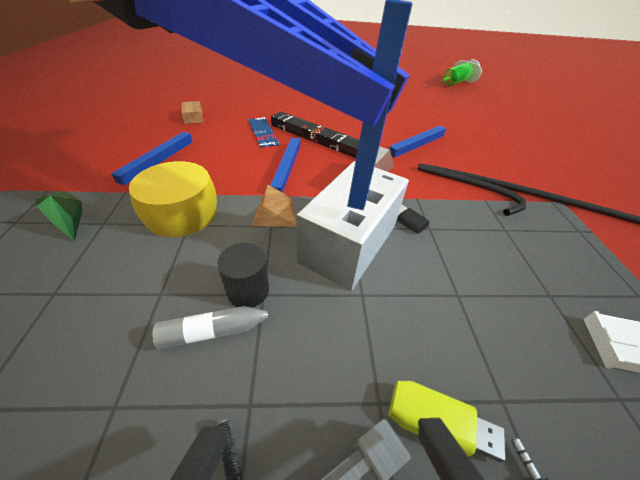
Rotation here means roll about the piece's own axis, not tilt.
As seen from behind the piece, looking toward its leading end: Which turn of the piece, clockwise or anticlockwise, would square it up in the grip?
Clockwise
